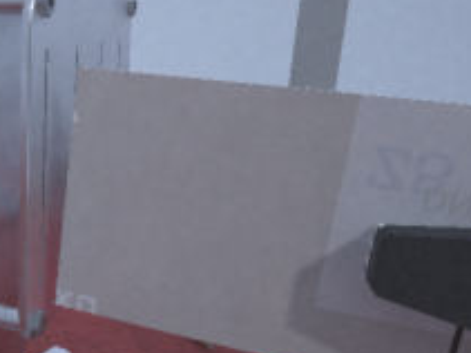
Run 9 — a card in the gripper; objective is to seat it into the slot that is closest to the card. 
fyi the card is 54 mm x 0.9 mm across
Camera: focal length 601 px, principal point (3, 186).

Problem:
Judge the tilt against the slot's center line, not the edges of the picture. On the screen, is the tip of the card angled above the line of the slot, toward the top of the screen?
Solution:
Yes
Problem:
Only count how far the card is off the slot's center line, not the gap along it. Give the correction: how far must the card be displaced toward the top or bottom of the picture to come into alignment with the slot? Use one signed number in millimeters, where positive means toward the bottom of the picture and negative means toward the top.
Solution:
-2.7 mm
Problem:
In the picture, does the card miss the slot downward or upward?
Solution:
It misses downward in the picture.
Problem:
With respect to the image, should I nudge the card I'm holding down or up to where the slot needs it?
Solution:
up
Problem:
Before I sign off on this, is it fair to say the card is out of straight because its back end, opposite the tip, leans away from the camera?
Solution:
Yes
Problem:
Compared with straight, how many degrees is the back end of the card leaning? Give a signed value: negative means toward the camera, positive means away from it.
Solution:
+2.4°
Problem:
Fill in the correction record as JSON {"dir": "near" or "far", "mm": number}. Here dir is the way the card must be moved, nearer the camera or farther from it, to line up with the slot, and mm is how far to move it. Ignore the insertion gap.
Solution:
{"dir": "near", "mm": 2.5}
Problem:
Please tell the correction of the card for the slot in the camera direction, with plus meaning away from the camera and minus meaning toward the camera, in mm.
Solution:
-2.5 mm
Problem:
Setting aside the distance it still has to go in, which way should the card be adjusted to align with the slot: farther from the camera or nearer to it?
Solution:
Nearer
